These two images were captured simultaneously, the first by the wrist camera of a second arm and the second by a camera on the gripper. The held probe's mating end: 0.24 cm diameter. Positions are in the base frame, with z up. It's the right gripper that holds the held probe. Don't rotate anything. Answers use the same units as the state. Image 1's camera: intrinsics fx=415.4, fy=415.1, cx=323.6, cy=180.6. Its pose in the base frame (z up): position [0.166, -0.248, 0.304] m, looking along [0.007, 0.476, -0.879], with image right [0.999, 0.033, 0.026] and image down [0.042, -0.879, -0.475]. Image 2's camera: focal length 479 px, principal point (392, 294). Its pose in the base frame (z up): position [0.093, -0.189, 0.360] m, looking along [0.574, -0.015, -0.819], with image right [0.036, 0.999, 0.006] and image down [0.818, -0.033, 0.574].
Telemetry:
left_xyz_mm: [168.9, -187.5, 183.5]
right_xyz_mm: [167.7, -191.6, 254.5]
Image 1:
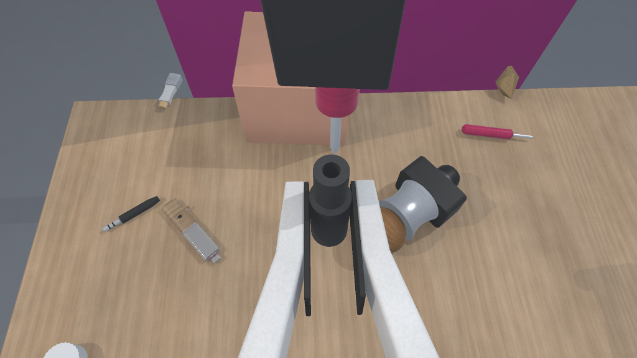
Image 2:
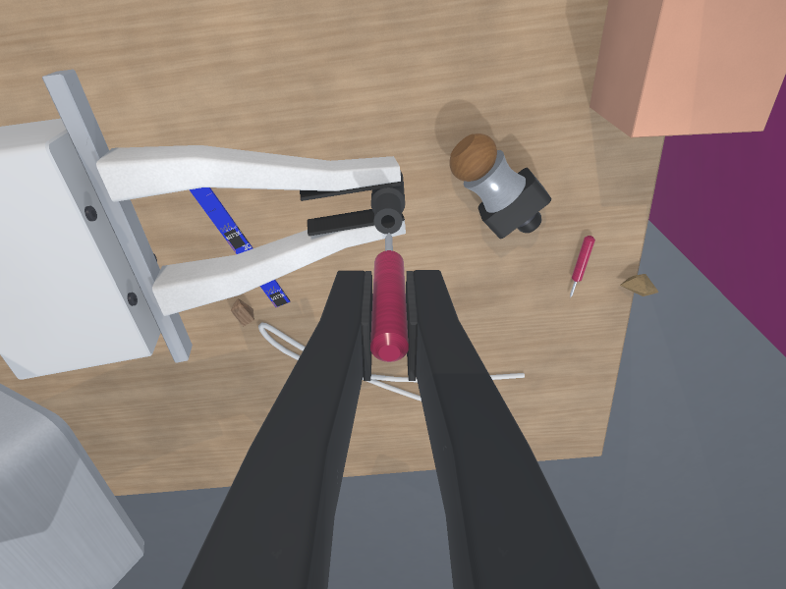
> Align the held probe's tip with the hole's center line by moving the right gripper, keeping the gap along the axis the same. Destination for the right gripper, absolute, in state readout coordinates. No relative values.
[167.0, -191.9, 254.5]
